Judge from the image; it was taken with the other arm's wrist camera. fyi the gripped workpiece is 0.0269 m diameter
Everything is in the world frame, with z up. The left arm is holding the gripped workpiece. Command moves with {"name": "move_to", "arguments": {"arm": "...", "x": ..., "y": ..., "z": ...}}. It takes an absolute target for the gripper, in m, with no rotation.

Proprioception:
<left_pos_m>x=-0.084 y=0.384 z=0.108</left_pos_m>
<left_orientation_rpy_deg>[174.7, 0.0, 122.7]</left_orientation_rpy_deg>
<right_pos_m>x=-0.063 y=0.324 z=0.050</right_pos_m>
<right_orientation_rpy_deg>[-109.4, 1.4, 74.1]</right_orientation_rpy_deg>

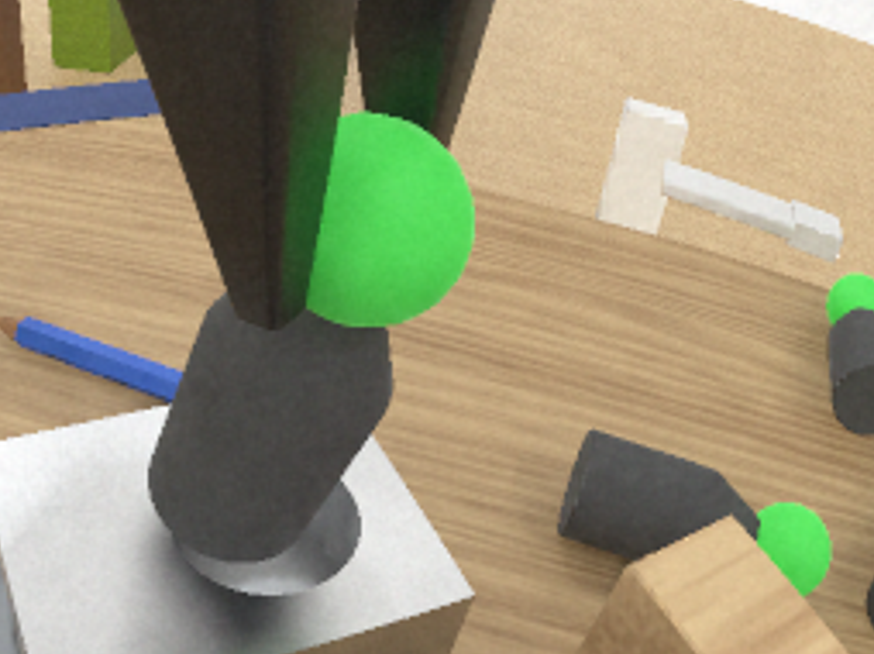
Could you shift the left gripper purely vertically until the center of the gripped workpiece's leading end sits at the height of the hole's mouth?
{"name": "move_to", "arguments": {"arm": "left", "x": -0.084, "y": 0.384, "z": 0.104}}

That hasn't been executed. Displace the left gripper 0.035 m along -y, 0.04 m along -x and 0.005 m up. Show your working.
Now at x=-0.084 y=0.384 z=0.108
Move by x=-0.040 y=-0.035 z=0.005
x: -0.084 - 0.040 = -0.124
y: 0.384 - 0.035 = 0.349
z: 0.108 + 0.005 = 0.113
=> {"name": "move_to", "arguments": {"arm": "left", "x": -0.124, "y": 0.349, "z": 0.113}}
